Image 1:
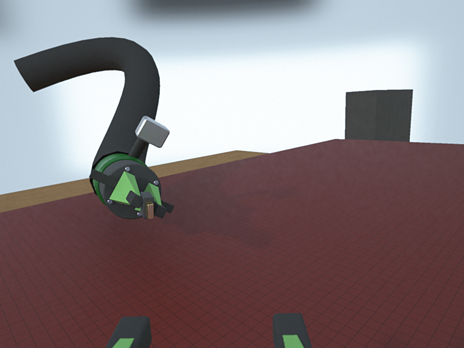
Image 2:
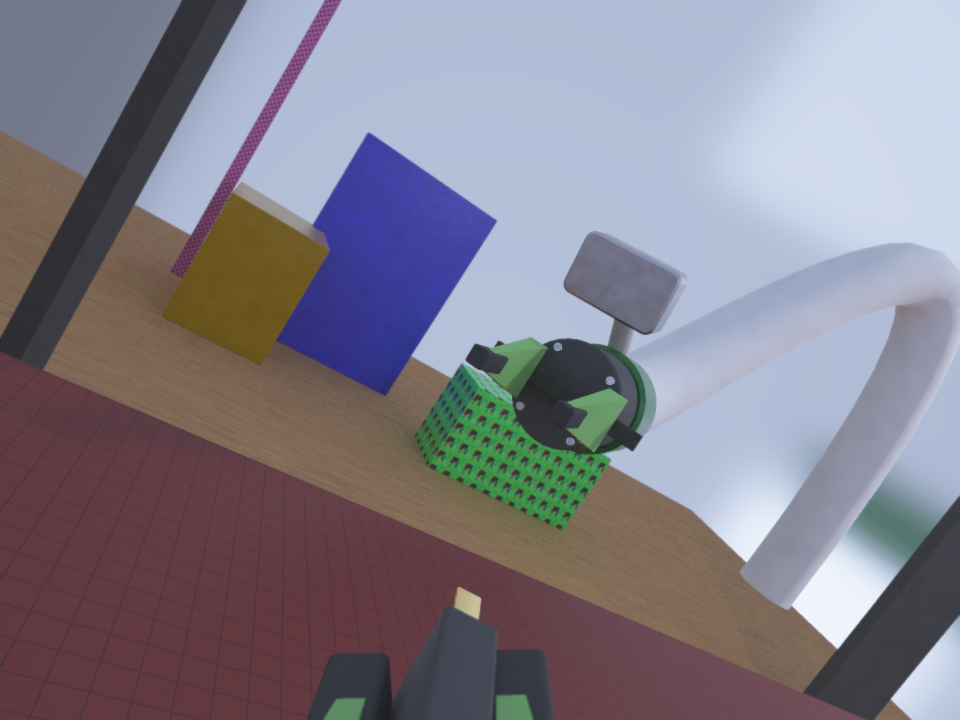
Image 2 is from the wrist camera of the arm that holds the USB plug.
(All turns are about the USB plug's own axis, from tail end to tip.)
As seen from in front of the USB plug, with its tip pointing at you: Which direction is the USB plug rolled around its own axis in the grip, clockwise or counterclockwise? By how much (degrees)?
29° counterclockwise
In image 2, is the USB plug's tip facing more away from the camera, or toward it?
away
